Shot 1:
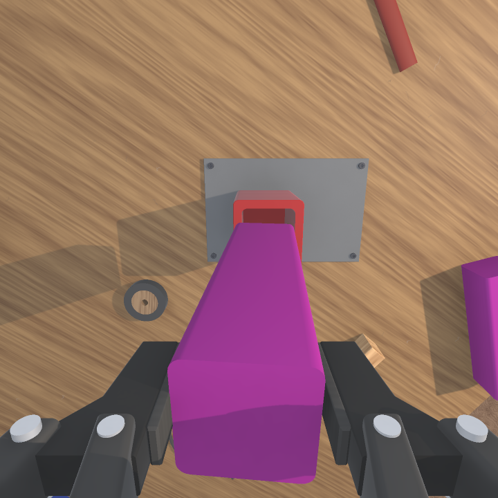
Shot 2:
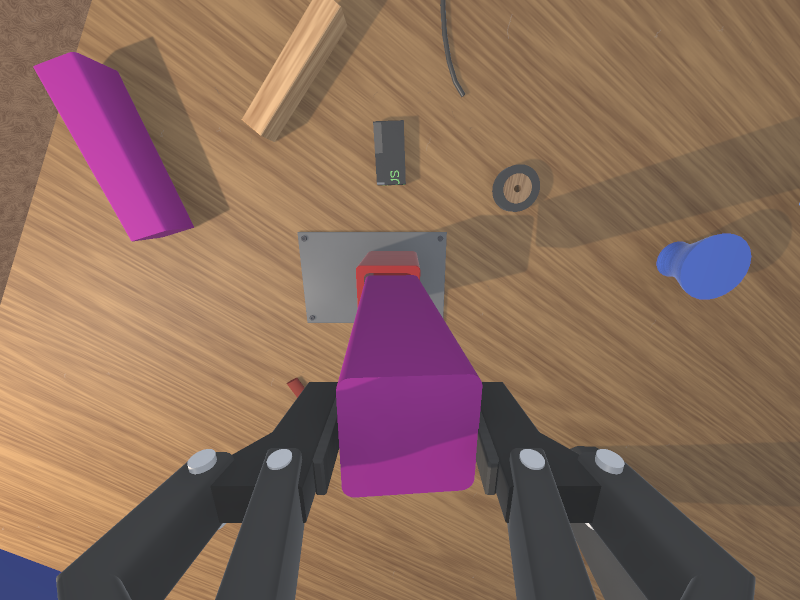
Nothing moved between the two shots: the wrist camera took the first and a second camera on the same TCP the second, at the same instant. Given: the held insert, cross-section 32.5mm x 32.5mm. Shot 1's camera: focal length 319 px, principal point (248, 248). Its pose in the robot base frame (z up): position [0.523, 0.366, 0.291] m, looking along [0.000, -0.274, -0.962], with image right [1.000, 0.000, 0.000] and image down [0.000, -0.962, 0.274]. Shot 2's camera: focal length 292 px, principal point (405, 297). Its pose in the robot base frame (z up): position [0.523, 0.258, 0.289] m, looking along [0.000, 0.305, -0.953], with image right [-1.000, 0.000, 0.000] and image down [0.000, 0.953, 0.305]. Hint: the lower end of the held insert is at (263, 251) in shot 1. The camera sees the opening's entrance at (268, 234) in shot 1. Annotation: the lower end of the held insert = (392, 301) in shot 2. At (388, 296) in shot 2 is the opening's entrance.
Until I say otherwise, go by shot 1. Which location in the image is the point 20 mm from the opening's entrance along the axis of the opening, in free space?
(270, 243)
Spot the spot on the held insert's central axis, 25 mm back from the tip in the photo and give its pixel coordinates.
(262, 267)
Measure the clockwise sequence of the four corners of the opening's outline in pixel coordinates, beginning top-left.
(241, 208), (295, 208), (293, 260), (241, 260)
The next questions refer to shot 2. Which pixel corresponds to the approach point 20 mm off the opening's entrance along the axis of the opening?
(386, 306)
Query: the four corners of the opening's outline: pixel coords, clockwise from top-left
(363, 273), (412, 273), (412, 318), (365, 318)
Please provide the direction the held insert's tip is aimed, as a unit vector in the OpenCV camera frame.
[-0.08, -0.26, 0.96]
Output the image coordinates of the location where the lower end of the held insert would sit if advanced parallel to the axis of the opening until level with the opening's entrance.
(393, 290)
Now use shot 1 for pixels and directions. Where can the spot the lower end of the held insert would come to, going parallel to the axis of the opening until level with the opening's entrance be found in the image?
(262, 241)
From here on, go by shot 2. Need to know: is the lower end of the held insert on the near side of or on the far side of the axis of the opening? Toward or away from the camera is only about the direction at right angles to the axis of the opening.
Near side
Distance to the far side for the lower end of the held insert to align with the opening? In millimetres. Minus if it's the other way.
5
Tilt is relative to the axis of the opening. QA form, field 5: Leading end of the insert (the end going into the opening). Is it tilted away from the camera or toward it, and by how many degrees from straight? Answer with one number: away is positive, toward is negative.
3°
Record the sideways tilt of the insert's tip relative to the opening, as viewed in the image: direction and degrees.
Left, 4°
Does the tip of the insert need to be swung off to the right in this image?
Yes.
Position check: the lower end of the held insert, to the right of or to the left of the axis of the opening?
Right
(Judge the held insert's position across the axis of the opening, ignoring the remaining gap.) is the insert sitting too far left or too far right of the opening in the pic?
too far right
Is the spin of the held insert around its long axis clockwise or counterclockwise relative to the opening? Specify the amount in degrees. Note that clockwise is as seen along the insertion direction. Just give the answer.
1° clockwise
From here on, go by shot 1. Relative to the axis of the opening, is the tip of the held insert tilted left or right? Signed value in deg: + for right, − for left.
5
